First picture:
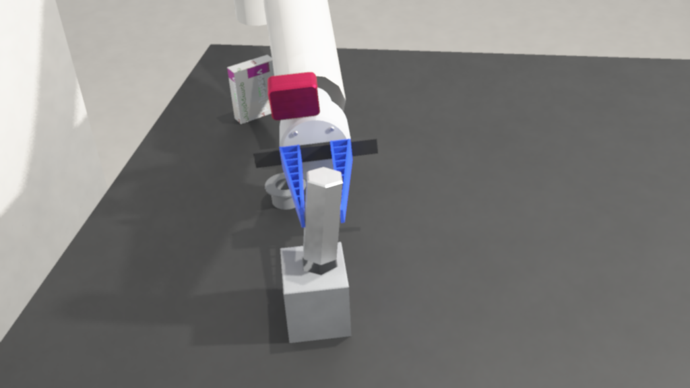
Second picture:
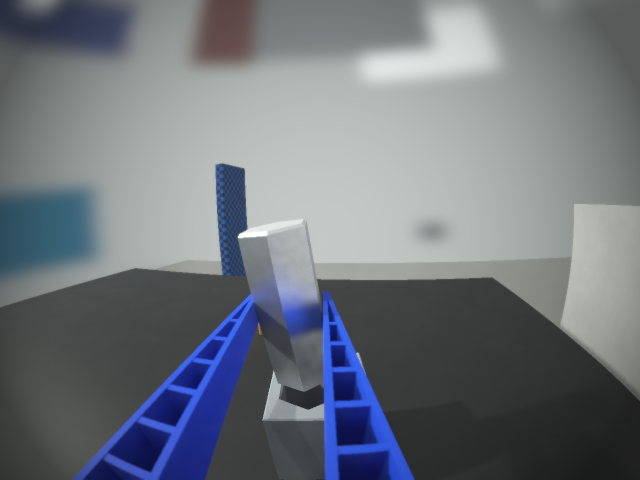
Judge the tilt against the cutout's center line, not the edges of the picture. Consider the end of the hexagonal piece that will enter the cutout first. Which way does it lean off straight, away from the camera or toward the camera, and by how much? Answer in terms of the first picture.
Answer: Toward the camera, 4°

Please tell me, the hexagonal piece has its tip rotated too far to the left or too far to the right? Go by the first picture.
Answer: Too far to the left.

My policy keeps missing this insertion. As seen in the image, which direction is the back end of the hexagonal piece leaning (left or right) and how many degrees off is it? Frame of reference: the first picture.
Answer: Right, 7 degrees

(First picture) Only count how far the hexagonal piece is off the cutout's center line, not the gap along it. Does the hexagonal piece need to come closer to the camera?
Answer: No.

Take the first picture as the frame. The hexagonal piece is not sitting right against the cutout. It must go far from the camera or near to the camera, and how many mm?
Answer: Far from the camera, by 1.7 mm.

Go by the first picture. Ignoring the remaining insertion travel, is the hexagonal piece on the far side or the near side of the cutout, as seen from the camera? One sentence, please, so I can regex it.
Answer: It is on the near side.
